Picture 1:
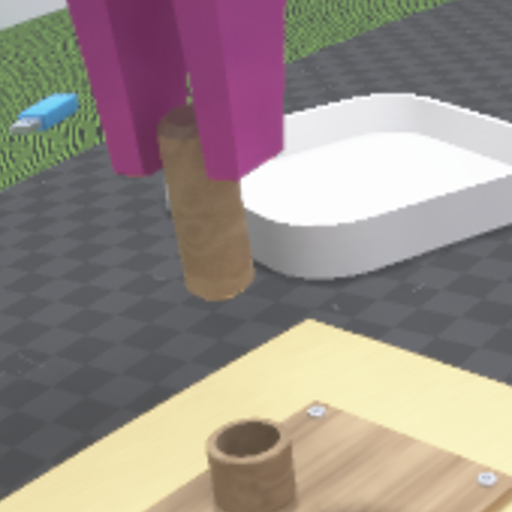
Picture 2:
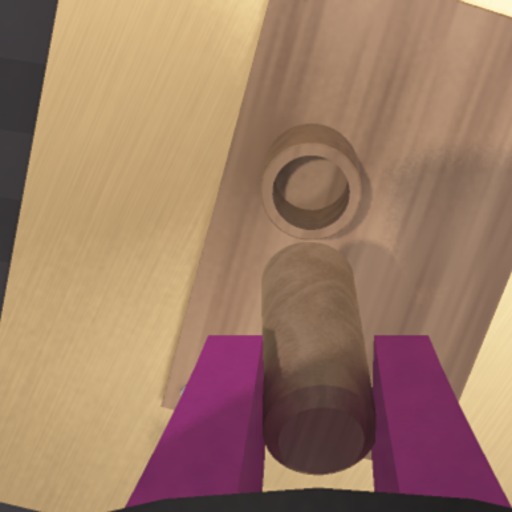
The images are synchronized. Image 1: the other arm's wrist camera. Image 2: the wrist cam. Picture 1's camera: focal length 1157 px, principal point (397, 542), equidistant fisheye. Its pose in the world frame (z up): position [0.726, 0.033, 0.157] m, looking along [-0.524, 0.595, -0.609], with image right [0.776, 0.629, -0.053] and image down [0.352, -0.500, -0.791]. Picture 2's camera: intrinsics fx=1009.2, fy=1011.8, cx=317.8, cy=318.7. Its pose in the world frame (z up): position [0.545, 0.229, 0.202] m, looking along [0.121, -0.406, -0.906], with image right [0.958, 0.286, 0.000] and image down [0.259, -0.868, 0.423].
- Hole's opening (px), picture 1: (247, 439)
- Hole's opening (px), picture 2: (311, 193)
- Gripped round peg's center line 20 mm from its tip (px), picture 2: (313, 351)
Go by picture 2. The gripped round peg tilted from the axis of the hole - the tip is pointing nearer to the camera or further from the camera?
Nearer
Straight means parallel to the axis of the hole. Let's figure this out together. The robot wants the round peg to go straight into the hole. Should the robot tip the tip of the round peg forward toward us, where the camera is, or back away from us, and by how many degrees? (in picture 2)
Back away from us, 8 degrees.
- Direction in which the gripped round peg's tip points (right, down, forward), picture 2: [-0.05, -0.54, 0.84]
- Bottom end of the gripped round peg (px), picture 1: (221, 286)
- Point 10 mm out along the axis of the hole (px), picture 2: (310, 211)
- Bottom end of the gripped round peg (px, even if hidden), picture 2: (307, 276)
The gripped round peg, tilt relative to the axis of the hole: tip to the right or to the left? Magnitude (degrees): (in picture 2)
3° left
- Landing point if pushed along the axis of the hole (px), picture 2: (309, 198)
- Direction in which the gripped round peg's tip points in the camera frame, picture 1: [0.06, 0.69, 0.72]
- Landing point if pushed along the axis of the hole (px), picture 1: (244, 441)
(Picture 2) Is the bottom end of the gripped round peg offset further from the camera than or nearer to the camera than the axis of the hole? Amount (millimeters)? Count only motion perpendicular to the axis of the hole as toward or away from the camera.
1 mm further
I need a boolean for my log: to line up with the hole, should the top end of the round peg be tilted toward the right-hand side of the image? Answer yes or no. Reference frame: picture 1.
yes
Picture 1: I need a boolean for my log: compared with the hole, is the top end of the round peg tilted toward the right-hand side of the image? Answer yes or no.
no
